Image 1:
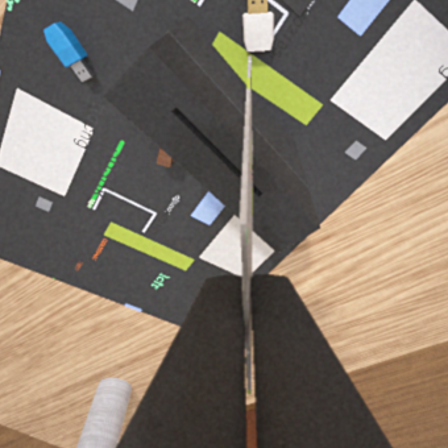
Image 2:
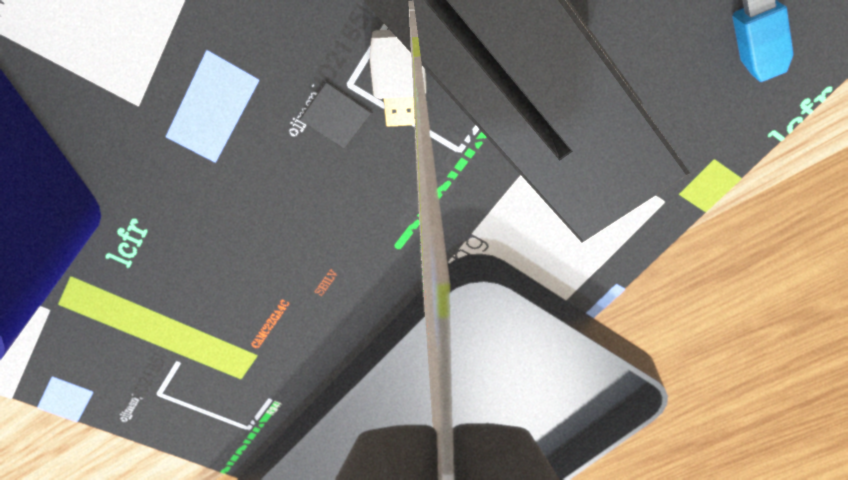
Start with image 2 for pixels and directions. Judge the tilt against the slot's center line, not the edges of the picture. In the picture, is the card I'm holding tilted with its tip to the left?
Yes

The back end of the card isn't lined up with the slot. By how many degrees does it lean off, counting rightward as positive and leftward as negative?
+2°

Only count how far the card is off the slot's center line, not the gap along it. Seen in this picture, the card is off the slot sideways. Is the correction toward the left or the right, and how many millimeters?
Toward the right, 14 mm

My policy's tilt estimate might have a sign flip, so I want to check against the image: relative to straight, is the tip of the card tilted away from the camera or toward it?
The tip is tilted away from the camera.

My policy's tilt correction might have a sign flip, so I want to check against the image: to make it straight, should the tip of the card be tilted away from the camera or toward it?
The tip should be tilted toward the camera.

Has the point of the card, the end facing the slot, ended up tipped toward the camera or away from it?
Away from it

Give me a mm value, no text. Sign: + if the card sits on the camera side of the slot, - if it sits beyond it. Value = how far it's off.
-14

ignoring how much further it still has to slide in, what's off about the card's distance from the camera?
it's too far

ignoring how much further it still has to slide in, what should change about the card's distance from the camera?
make it closer

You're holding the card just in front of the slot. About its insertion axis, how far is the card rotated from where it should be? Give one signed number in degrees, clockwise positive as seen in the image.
+39°

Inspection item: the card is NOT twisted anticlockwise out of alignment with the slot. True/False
True

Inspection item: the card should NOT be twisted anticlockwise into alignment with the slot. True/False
False
